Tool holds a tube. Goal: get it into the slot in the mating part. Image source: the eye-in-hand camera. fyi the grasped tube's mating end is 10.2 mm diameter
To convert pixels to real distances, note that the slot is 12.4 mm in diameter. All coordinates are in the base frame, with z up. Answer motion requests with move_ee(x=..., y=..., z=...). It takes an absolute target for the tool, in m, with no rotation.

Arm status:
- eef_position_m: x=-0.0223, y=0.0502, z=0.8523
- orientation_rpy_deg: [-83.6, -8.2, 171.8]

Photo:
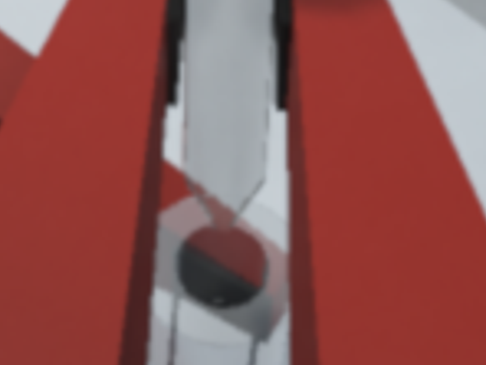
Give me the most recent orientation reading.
[-83.6, -8.2, 171.8]
